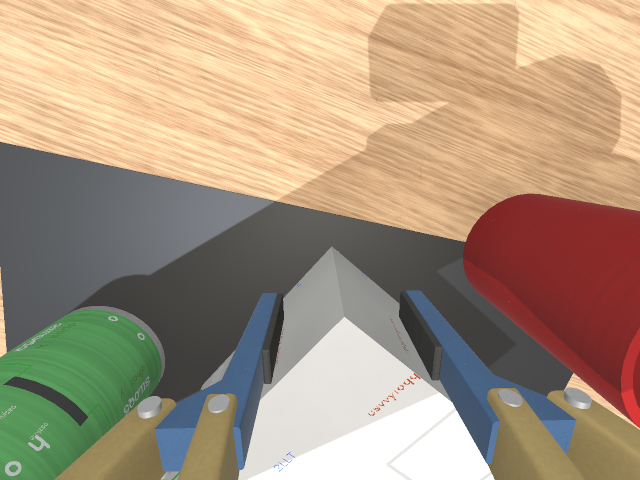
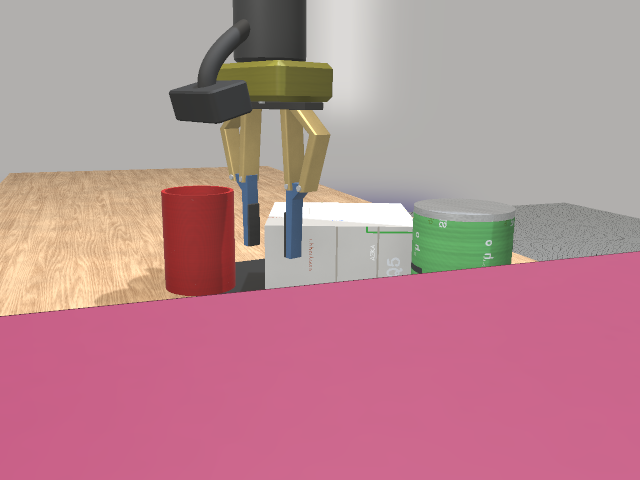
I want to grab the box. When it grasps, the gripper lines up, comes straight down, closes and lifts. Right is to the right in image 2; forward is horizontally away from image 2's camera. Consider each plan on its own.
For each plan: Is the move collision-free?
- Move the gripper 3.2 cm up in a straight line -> Yes.
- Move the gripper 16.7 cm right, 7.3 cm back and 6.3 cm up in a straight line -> No.
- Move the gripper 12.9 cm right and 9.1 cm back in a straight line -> No.
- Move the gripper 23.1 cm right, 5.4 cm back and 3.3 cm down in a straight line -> No.
